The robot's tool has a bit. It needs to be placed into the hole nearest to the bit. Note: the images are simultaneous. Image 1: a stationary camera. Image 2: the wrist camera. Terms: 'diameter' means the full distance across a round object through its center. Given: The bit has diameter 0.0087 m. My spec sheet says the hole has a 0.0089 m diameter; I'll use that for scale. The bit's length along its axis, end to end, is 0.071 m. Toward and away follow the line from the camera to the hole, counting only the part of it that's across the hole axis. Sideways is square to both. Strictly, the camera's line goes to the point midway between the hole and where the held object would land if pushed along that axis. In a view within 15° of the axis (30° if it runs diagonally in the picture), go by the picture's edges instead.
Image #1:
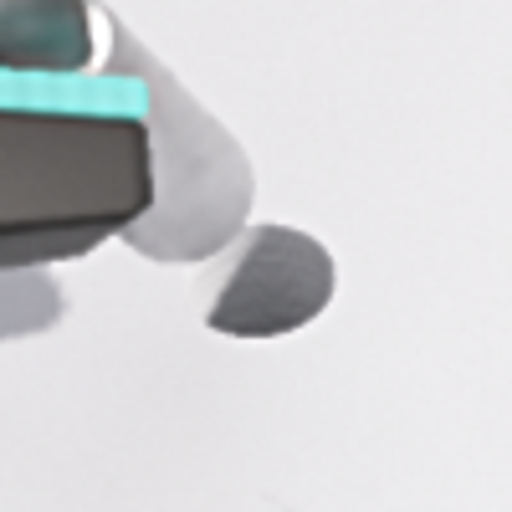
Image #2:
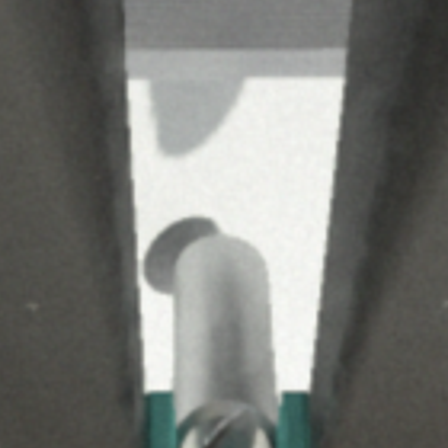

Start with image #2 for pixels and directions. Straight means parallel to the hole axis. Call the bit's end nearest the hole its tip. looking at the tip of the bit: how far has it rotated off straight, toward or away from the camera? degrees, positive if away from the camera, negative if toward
+23°
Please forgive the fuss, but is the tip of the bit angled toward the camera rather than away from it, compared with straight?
No
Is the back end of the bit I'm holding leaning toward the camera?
Yes.
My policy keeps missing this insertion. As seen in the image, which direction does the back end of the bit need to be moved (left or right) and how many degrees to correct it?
Right, 16 degrees
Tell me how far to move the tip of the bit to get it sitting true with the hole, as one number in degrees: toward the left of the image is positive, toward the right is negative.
16°
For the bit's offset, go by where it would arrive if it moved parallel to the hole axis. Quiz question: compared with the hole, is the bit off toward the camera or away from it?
Toward it
